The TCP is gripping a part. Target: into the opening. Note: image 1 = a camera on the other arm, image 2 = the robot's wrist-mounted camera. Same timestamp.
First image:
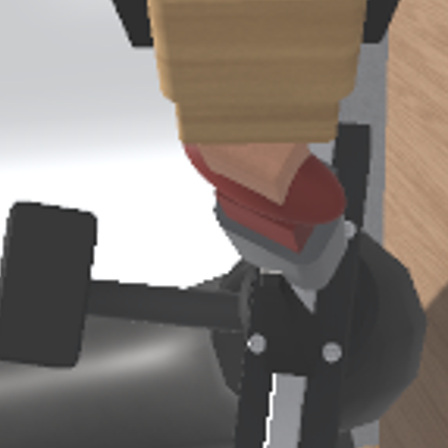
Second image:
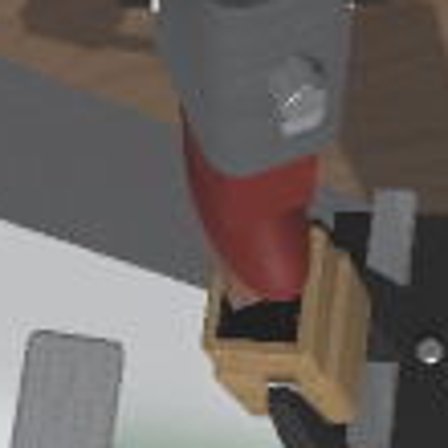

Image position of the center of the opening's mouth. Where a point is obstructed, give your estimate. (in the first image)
(256, 90)
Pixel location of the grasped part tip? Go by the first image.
(250, 137)
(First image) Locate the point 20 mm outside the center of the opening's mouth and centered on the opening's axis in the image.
(256, 161)
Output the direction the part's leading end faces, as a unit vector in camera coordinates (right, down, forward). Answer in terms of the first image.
[-0.14, -0.15, -0.98]
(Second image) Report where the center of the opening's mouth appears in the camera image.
(262, 289)
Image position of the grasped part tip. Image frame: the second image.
(247, 260)
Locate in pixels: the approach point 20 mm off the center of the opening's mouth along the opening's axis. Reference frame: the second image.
(229, 242)
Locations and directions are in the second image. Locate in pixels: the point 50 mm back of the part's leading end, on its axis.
(246, 68)
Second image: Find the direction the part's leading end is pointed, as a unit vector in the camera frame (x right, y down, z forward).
[0.04, 0.36, 0.93]
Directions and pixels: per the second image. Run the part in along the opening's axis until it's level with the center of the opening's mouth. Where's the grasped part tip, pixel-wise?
(271, 295)
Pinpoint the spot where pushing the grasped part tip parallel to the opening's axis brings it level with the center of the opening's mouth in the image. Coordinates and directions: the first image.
(249, 80)
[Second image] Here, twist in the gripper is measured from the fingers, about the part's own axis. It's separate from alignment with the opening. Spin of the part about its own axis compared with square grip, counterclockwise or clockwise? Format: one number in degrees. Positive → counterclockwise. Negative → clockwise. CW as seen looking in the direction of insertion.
21
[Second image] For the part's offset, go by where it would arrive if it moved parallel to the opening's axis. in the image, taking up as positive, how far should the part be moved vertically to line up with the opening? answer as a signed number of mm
+1.1 mm
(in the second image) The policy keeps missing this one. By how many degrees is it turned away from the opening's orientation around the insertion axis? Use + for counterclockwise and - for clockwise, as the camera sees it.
30°
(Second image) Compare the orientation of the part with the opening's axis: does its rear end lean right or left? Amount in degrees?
right, 14°
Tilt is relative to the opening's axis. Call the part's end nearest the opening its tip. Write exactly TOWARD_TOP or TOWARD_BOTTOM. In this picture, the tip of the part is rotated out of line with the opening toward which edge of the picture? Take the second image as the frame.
TOWARD_BOTTOM
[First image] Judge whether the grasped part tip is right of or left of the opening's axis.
left
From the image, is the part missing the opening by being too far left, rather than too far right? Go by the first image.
Yes
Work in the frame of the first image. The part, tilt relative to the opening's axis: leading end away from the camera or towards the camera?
towards
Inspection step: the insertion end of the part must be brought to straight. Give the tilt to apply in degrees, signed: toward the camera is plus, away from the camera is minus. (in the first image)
-13°
